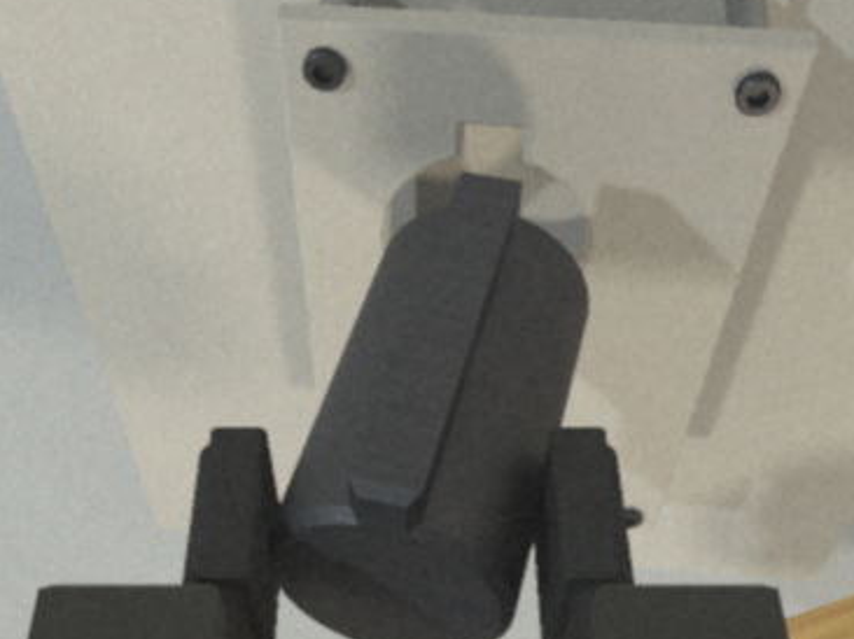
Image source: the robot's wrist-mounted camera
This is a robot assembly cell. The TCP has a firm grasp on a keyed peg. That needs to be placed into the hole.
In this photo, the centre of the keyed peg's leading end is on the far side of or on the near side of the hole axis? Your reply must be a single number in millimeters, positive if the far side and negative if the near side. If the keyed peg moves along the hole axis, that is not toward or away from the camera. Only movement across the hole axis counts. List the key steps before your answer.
Leading end at (484, 288), hole at (485, 243)
Gap along the axis ≈ 16.9 mm
Pushed straight in, it lands at (491, 200)
Its miss has a component of 43.2 px to the near side
Scale that way ≈ 5.83 px/mm
Offset = 43.2 / 5.83 = 7.4 mm
So: -7.4

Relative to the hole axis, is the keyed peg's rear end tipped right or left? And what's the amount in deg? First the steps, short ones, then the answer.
Leading end at (484, 288)
30 mm back along its center line: (425, 471)
If it were straight, that would be at (469, 478)
The difference has a component of 44.8 px left
At about 9.03 px/mm, that's 44.8 / 9.03 = 5.0 mm
Its rear end leans asin(5.0 / 30) = 10° that way, so its leading end points right
So: left, 10°

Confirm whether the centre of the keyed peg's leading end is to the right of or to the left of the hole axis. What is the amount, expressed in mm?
right, 0.4 mm

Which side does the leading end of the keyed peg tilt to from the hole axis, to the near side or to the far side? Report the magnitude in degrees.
0°
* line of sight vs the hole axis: 41°
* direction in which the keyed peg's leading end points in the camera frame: [0.26, -0.80, 0.53]
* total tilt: 10°
